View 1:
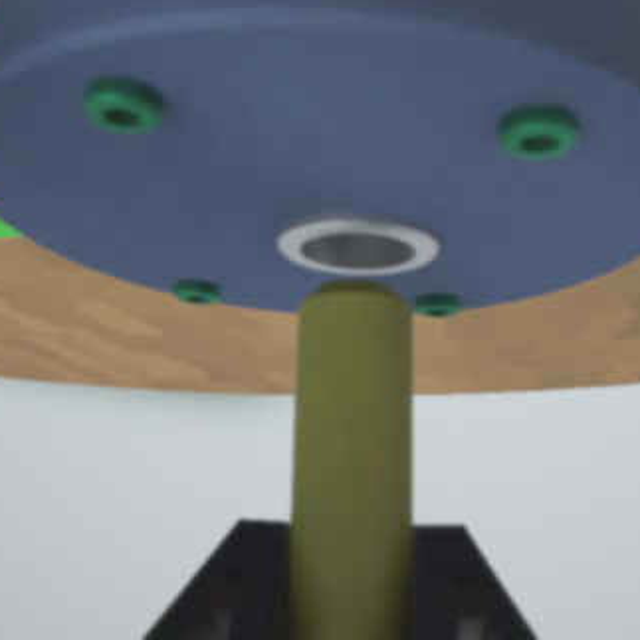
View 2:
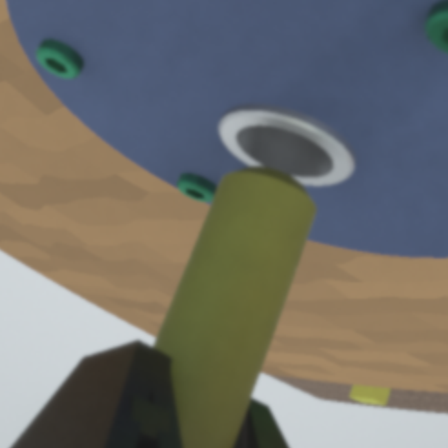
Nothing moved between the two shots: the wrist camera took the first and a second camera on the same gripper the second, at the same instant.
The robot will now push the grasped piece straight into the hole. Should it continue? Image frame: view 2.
Yes. It's lined up and straight, so guide it straight in.

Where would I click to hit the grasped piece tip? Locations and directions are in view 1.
(356, 289)

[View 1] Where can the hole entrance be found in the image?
(358, 252)

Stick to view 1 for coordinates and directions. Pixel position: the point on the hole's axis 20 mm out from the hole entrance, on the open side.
(353, 442)

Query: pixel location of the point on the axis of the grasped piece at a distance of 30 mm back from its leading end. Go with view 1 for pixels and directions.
(350, 583)

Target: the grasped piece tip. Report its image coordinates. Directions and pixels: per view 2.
(273, 182)

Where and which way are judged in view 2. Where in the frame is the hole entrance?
(284, 152)

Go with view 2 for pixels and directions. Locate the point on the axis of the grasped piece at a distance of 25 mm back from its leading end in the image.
(197, 382)

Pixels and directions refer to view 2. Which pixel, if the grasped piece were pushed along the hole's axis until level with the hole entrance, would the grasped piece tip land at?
(284, 152)

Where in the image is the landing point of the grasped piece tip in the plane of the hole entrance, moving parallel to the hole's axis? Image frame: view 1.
(357, 252)
